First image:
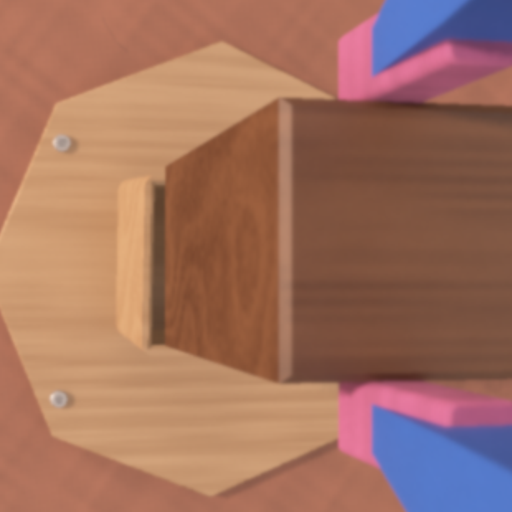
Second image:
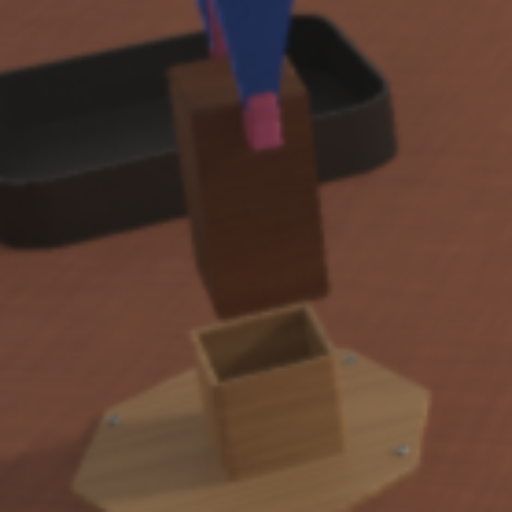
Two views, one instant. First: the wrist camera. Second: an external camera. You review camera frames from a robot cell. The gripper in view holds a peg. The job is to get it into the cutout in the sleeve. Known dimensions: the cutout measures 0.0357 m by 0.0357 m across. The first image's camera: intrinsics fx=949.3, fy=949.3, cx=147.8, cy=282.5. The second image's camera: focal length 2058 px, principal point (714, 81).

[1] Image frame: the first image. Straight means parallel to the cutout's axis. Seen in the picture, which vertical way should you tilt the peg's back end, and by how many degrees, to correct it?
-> Down, 4°
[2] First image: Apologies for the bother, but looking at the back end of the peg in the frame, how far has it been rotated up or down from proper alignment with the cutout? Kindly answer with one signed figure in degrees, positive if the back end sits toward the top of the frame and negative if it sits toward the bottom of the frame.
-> +4°
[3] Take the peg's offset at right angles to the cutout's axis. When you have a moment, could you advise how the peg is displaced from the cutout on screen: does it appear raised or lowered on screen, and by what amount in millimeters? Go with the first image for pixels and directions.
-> Raised, 3 mm
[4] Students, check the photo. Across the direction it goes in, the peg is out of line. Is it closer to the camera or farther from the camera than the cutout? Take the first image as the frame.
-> Closer
